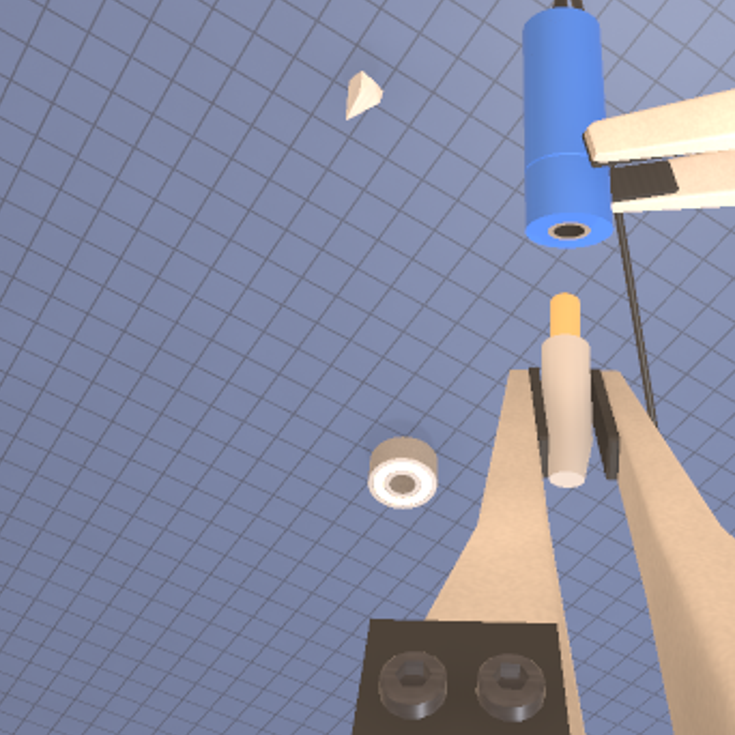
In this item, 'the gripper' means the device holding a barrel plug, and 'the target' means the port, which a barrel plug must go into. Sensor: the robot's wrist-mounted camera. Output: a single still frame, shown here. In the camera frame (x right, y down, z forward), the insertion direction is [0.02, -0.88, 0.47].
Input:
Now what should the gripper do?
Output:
Tilt the barrel plug's back end 16.6° further from the camera, pivoting on its tip. Shift the barrel plug 1 mm to the right and 6 mm nearer to the camera. Then guide it straight in.
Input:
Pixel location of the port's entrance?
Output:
(569, 231)
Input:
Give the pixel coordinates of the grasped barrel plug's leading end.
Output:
(565, 298)
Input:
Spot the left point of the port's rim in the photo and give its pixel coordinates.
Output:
(553, 231)
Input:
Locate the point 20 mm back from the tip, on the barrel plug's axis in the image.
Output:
(566, 392)
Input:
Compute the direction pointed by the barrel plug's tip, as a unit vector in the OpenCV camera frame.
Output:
[0.08, -0.71, 0.70]
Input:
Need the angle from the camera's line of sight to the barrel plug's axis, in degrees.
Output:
53.7
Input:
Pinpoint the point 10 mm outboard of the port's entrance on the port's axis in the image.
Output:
(571, 280)
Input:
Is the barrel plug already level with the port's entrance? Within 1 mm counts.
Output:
no
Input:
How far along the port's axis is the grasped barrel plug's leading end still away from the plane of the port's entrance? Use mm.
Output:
11 mm
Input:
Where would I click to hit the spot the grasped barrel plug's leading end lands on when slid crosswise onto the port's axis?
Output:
(571, 286)
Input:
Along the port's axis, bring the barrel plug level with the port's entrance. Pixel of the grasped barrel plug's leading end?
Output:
(563, 244)
